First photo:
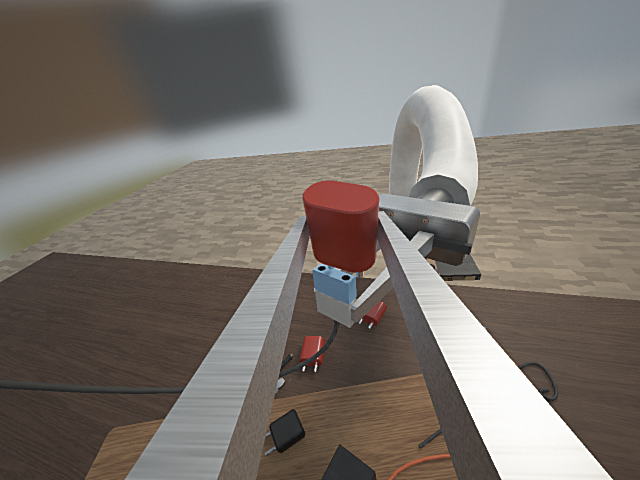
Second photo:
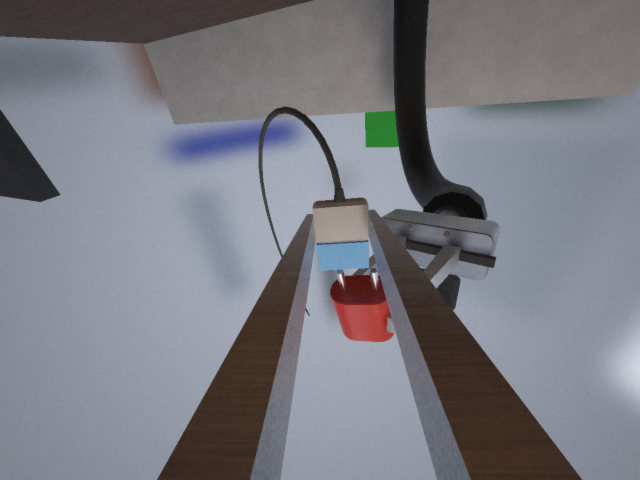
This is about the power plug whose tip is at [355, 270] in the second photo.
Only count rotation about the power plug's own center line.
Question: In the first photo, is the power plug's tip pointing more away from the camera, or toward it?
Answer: Away

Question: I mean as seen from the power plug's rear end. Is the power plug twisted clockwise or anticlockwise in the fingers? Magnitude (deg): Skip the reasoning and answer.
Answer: 25 degrees clockwise

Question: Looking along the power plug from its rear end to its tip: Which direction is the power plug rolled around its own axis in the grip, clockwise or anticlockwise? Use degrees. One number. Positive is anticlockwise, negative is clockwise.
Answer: -25

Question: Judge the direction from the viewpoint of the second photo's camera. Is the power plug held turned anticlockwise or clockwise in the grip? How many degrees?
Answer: 25 degrees anticlockwise
